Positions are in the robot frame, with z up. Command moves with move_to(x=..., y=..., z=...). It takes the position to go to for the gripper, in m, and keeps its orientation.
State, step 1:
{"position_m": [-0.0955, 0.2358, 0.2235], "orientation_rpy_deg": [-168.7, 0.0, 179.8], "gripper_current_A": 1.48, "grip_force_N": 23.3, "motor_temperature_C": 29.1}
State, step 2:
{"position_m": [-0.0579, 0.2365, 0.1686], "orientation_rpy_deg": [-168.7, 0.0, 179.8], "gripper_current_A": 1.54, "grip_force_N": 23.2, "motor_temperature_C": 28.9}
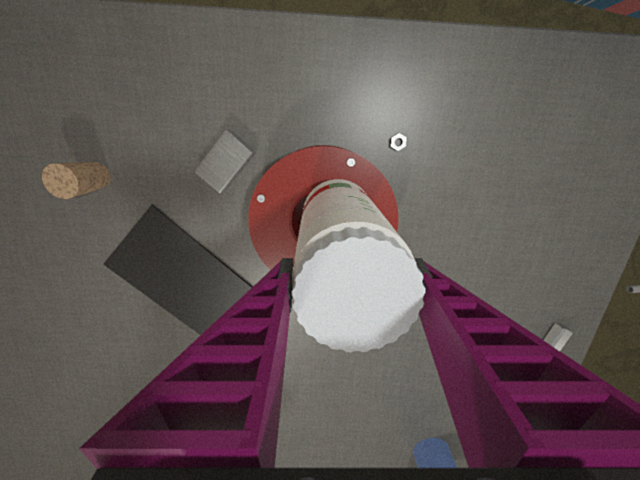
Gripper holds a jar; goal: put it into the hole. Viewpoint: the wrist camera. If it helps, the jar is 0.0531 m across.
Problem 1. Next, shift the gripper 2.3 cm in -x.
move_to(x=-0.0809, y=0.2365, z=0.1686)
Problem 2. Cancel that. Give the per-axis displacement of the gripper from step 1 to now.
[0.0376, 0.0007, -0.0549]
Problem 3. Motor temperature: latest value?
28.9 C
